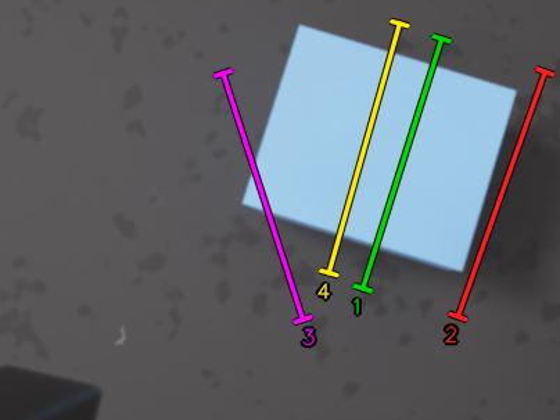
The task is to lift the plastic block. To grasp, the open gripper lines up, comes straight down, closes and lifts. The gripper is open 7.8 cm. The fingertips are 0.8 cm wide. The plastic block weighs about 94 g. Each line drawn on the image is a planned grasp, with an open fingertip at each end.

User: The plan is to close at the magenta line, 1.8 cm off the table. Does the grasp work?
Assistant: No.
